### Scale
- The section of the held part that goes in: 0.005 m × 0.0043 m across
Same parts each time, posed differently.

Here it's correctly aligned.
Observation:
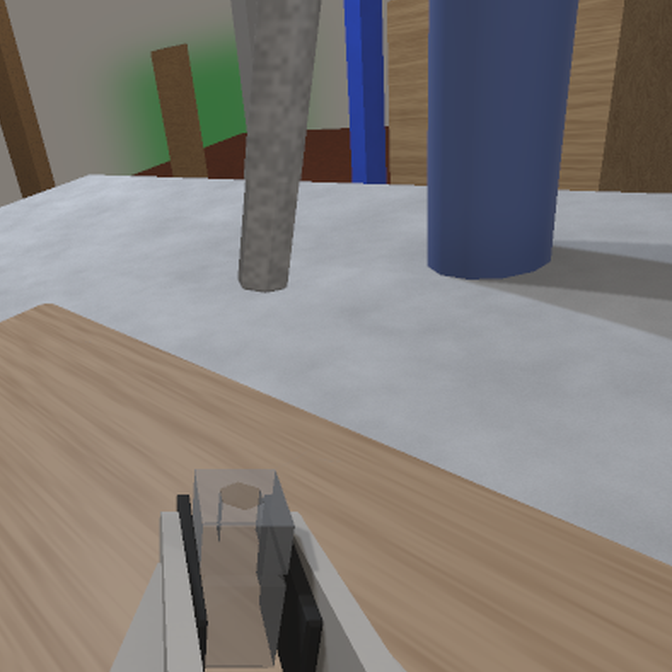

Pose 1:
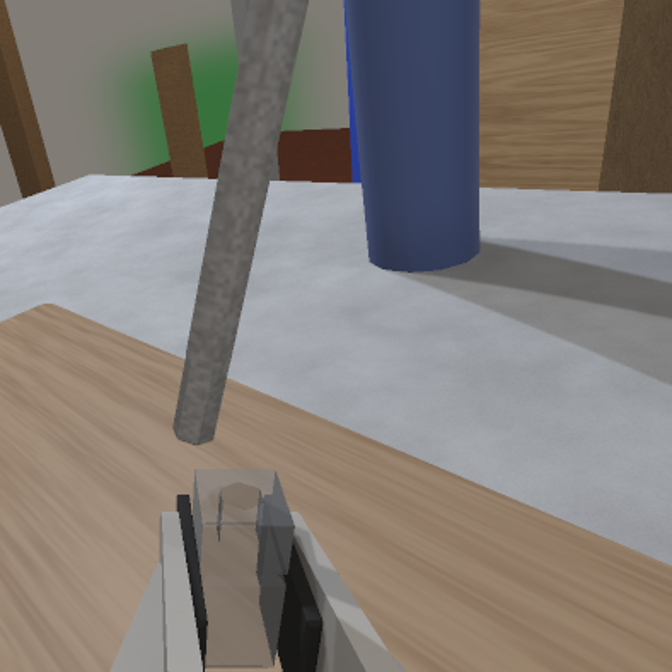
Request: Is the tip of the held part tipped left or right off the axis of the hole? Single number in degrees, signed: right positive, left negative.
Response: -7
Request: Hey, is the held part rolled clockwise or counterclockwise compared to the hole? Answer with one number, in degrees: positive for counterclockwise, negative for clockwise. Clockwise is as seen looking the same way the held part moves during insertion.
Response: 8
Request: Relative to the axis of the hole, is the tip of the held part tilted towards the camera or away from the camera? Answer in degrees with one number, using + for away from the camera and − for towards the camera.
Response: -4
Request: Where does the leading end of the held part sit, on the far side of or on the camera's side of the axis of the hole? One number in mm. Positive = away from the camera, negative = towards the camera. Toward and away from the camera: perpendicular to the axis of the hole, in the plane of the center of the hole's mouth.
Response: 3.0
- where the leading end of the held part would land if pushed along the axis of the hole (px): (190, 475)

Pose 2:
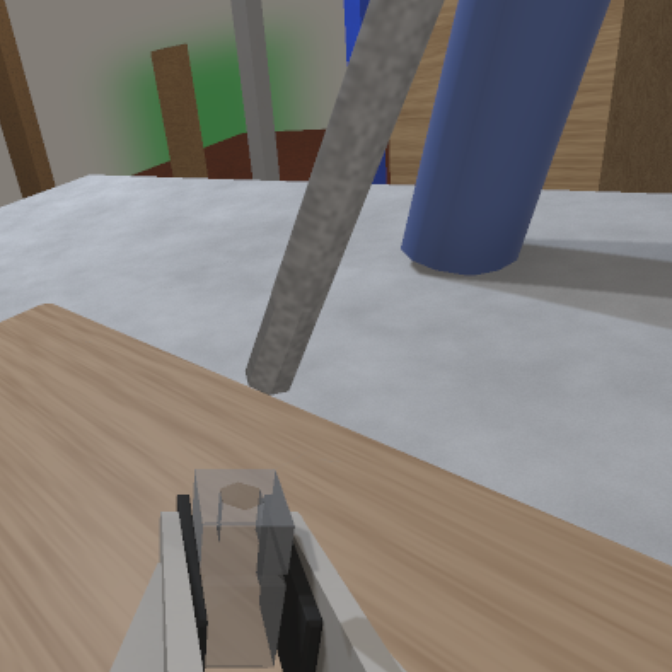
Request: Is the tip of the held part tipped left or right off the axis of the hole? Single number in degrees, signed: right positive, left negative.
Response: -12
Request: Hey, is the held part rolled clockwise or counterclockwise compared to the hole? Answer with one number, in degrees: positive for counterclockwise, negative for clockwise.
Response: 0
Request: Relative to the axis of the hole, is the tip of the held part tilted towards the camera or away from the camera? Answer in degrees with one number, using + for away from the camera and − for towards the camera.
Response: 6
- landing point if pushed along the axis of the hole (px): (253, 495)

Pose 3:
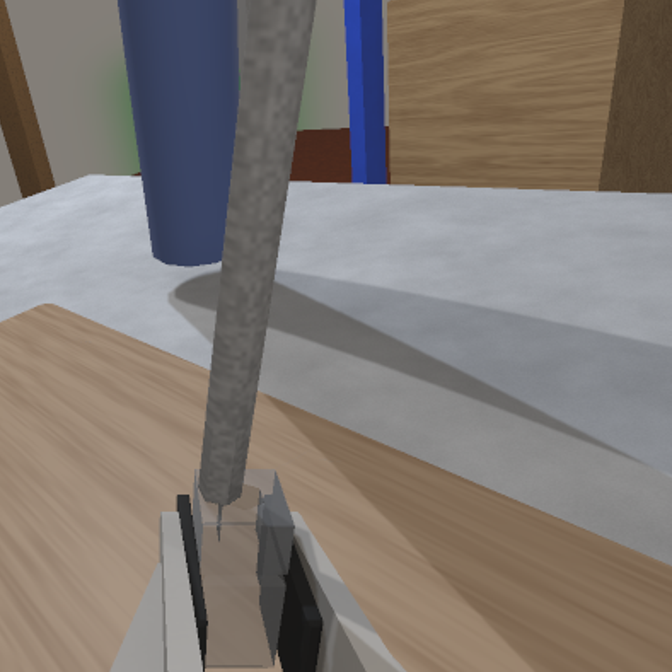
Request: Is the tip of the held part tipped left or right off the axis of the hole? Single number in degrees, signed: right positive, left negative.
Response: -2
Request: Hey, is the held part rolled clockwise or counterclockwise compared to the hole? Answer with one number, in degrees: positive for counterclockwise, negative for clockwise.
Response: 13
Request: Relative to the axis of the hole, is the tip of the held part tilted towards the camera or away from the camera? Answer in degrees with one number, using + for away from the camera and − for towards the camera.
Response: 3
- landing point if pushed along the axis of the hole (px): (219, 495)

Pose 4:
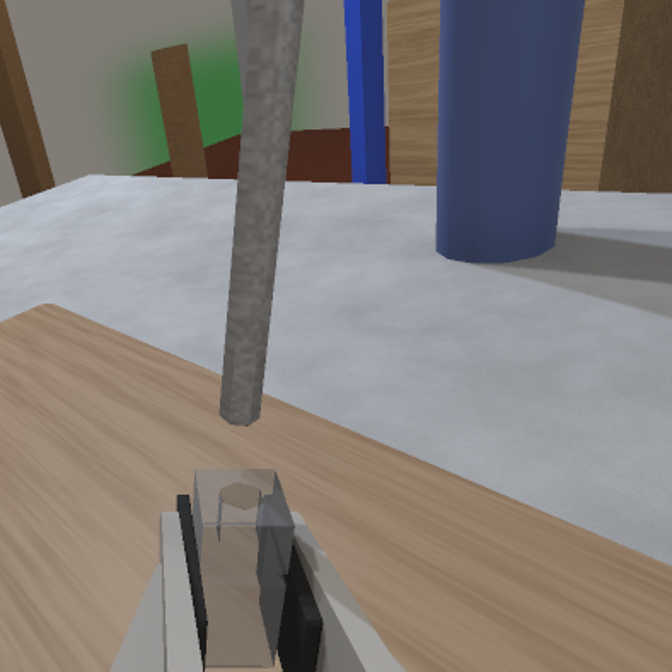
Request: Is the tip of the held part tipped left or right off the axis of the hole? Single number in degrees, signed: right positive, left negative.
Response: 0
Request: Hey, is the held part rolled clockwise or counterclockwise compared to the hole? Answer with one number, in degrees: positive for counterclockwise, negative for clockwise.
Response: 21
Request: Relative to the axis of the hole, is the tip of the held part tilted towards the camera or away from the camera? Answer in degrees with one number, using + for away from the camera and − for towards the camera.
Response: -4
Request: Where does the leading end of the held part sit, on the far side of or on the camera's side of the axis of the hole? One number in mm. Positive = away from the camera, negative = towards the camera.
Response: 9.2
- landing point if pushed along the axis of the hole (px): (236, 451)
